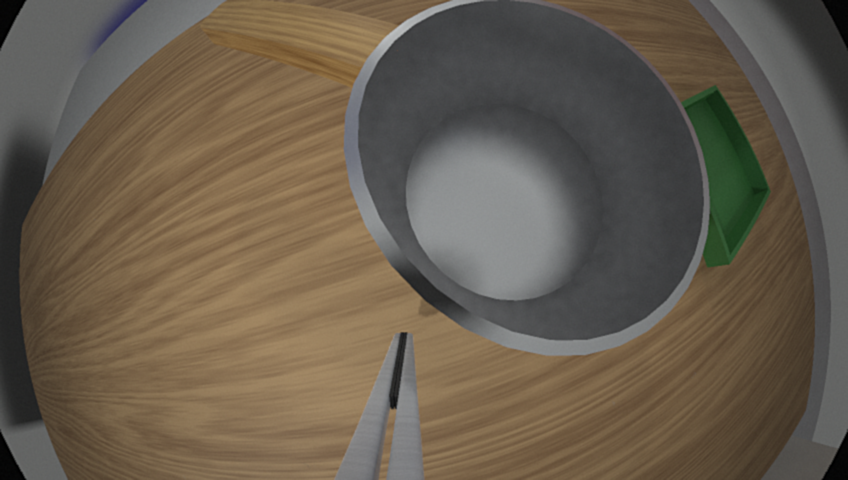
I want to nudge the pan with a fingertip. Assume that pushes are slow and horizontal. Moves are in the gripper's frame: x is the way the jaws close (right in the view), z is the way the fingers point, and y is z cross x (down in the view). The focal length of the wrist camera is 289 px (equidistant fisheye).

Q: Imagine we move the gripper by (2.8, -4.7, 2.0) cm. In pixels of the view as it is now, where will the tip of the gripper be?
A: (476, 209)

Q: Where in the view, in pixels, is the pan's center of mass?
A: (509, 162)

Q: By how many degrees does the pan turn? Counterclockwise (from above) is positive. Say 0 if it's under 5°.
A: 0
